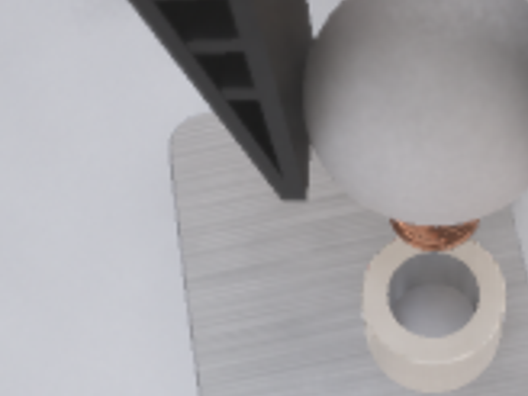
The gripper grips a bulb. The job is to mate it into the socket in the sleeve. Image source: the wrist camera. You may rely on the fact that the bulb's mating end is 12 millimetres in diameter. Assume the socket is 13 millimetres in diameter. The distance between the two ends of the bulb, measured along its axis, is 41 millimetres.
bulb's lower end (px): [434, 210]
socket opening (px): [433, 294]
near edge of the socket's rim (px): [433, 337]
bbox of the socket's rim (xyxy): [387, 251, 479, 337]
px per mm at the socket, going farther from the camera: 6.6
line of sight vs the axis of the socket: 21.0 degrees
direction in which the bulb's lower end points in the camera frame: [-0.01, 0.26, 0.97]
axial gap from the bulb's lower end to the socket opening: 19.3 mm
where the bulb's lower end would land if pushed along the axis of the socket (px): [433, 269]

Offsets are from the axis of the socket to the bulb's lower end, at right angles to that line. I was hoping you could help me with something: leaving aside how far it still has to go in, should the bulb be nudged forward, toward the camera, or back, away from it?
forward

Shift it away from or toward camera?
Toward
